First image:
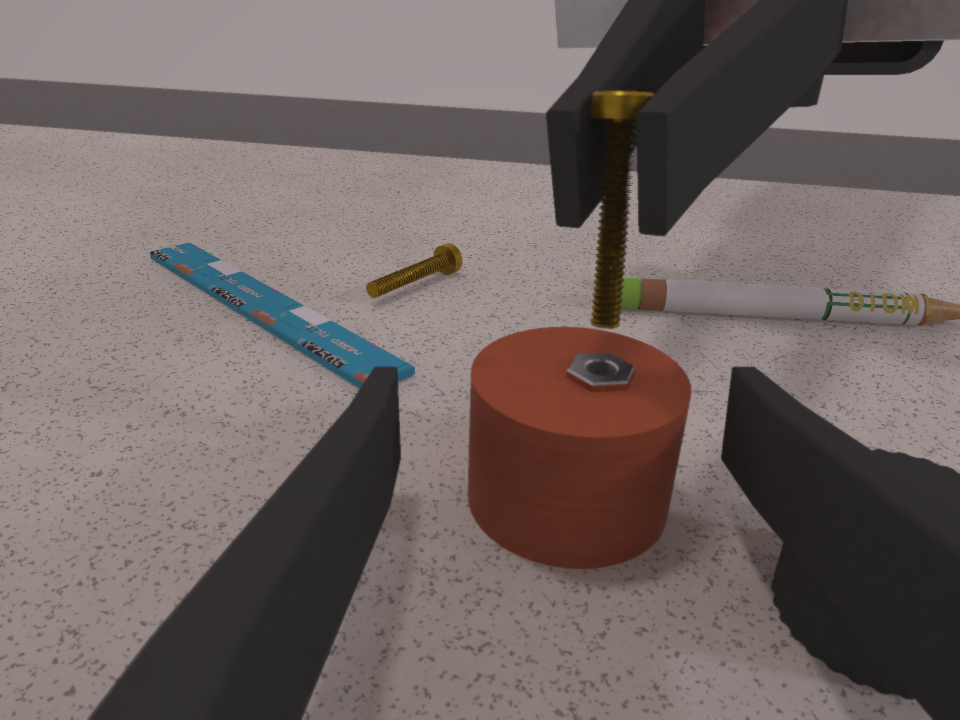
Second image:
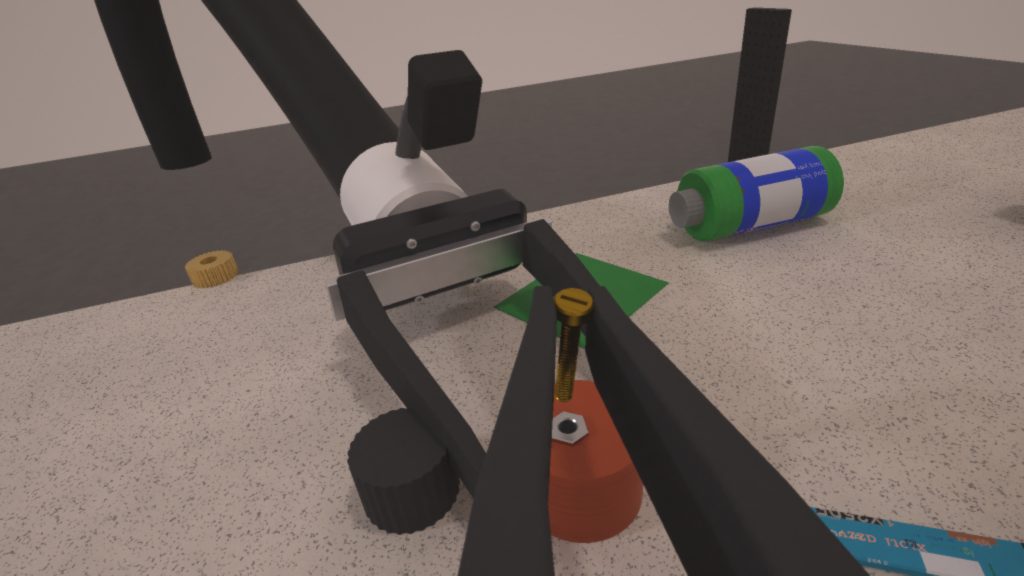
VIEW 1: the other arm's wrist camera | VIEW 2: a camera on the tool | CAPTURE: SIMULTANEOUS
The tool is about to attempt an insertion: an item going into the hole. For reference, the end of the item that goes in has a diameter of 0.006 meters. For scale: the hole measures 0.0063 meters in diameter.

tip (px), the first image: (605, 325)
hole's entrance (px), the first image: (601, 367)
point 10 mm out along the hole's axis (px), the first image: (606, 323)
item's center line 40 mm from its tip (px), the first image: (622, 108)
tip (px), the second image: (563, 395)
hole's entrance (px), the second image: (567, 425)
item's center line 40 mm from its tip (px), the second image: (573, 307)
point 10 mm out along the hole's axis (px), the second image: (566, 404)
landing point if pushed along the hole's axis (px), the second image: (564, 419)
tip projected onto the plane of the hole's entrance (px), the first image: (599, 374)
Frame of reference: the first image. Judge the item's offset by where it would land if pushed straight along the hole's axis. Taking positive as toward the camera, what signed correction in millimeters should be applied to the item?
-3 mm
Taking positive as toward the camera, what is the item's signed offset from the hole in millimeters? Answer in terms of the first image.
+3 mm
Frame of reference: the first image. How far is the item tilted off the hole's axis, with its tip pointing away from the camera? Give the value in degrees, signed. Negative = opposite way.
-11
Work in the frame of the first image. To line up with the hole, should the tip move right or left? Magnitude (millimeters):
0 mm
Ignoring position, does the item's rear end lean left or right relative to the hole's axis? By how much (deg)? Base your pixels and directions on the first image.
left, 2°
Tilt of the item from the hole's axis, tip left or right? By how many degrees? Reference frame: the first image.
right, 2°
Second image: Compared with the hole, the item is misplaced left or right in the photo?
Left
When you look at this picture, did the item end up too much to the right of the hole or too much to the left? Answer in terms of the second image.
left
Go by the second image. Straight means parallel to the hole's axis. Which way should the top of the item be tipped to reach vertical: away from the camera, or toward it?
away
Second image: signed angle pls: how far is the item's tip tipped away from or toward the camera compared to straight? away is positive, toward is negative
+9°
